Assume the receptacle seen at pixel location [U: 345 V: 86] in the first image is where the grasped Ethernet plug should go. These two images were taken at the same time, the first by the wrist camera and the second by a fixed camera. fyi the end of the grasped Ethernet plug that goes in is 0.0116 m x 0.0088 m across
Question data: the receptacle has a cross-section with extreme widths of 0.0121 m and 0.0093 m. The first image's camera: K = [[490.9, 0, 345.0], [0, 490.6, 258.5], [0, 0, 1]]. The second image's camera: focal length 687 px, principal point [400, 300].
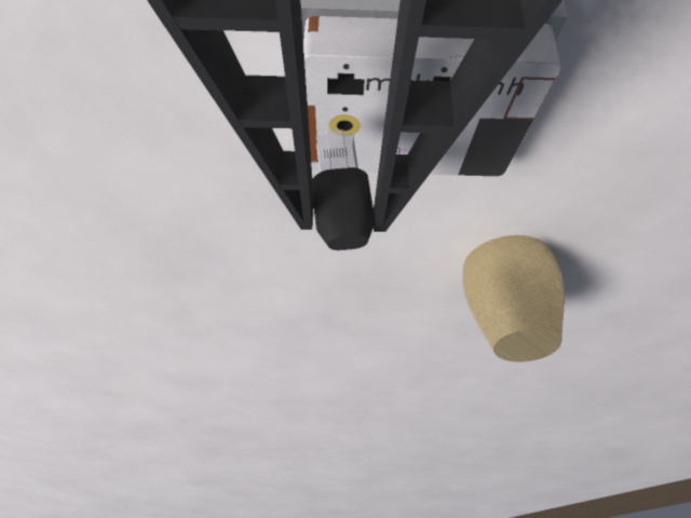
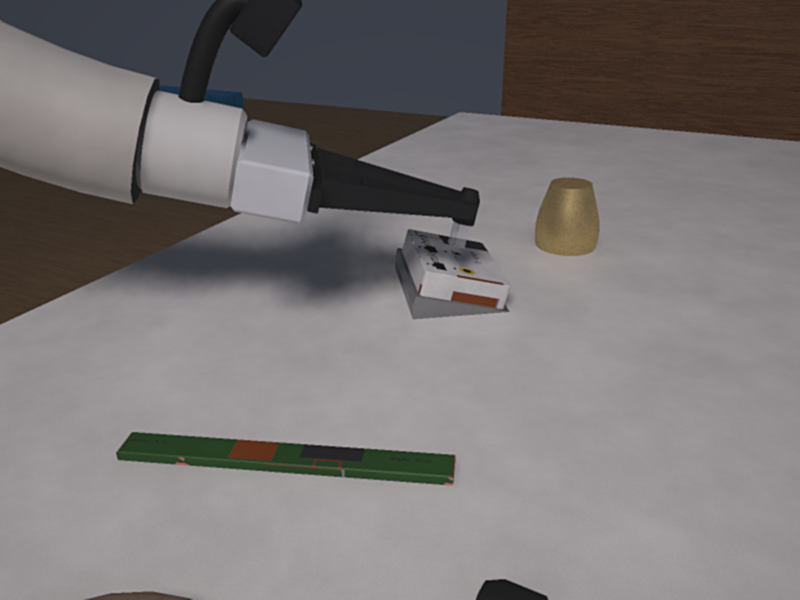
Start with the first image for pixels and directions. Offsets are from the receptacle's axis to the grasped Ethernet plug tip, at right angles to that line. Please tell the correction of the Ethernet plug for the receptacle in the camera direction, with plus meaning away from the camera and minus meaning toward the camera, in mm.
-6.2 mm
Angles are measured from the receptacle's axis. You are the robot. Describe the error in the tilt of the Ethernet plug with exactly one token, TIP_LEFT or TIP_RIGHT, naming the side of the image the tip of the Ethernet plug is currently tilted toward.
TIP_LEFT
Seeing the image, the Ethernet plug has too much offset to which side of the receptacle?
The left
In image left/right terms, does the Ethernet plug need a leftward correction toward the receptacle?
No
